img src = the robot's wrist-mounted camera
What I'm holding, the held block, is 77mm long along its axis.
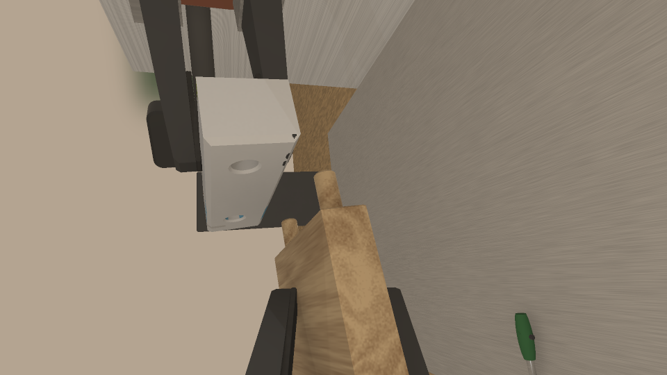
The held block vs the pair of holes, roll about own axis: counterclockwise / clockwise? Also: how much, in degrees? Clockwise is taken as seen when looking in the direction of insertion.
1° clockwise
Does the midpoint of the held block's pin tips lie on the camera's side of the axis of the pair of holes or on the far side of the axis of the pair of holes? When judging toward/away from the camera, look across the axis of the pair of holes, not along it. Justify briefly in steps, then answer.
Tip at [303, 200], pair of holes at [239, 197]
Gap along the axis ≈ 2.7 mm
Pushed straight in, it lands at [301, 193]
Its miss has a component of 6.5 px away from the camera
Scale that way ≈ 1.05 px/mm
Offset = 6.5 / 1.05 = 6.2 mm
=> far side
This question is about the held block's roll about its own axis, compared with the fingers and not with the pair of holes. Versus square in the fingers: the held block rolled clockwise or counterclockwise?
clockwise
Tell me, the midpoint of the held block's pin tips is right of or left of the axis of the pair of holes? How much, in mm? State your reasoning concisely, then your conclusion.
Tip at [303, 200], pair of holes at [239, 197]
Gap along the axis ≈ 2.7 mm
Pushed straight in, it lands at [301, 193]
Its miss has a component of 62.3 px right
Scale that way ≈ 3.26 px/mm
Offset = 62.3 / 3.26 = 19.1 mm
=> 19.1 mm right
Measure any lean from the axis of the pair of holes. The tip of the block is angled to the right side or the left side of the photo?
It is angled to the right side.
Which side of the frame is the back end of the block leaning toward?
Left
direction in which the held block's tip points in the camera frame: [-0.21, -0.92, 0.32]
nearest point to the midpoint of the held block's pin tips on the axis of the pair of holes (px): [240, 206]
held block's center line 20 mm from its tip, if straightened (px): [316, 261]
